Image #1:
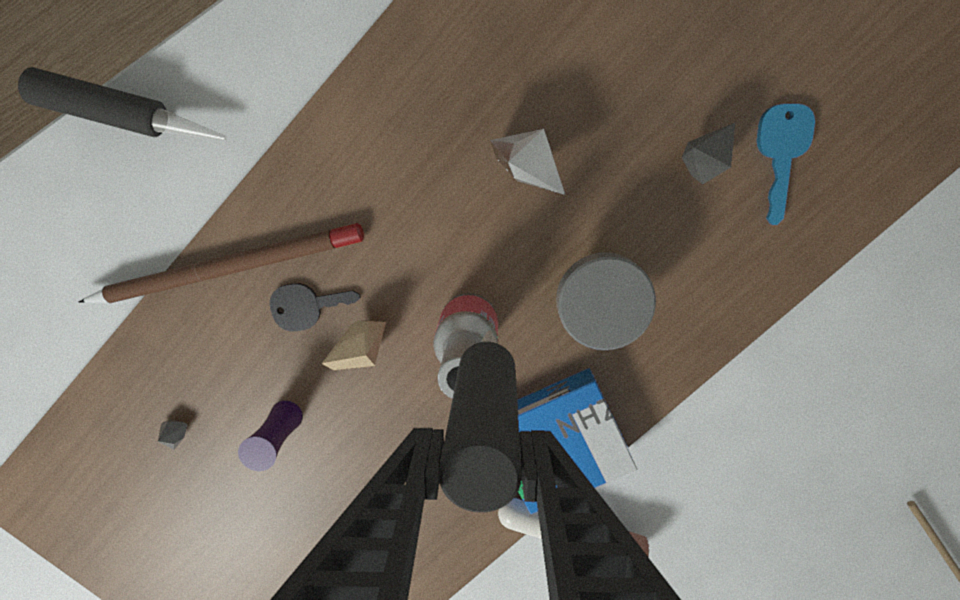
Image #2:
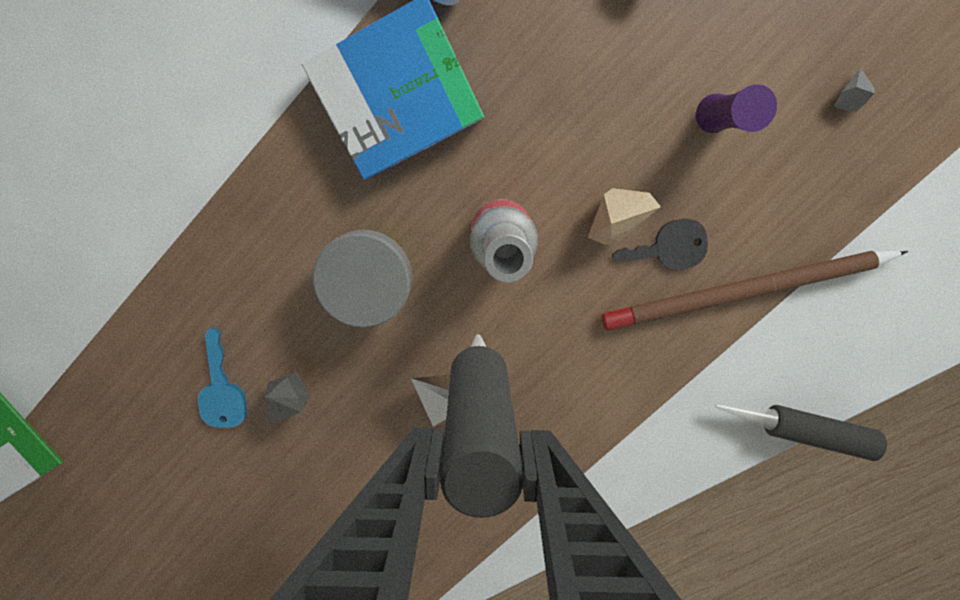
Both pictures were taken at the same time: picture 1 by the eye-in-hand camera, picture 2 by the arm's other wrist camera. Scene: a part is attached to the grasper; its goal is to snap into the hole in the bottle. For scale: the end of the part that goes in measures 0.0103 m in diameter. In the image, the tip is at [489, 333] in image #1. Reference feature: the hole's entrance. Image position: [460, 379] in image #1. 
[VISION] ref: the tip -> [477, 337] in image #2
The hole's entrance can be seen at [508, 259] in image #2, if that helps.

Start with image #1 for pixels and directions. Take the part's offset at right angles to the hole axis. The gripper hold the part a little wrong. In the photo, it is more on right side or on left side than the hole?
Right side
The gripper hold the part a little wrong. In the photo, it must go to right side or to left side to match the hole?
Left side
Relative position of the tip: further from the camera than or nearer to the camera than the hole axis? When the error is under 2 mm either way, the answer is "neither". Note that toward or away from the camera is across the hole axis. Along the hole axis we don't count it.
Nearer
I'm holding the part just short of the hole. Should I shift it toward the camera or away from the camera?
I should shift it away from the camera.
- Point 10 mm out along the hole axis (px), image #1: [459, 390]
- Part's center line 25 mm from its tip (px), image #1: [487, 360]
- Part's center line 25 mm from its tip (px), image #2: [478, 364]
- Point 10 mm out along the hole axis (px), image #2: [509, 264]
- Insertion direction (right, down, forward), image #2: [0.00, -0.26, 0.97]
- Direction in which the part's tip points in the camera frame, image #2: [-0.01, -0.26, 0.97]
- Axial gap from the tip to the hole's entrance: 16.2 mm
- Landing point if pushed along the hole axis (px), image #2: [478, 322]
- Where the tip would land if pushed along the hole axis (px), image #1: [489, 319]
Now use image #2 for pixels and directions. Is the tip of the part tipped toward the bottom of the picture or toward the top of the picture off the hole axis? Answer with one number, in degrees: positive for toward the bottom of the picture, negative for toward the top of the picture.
0.0
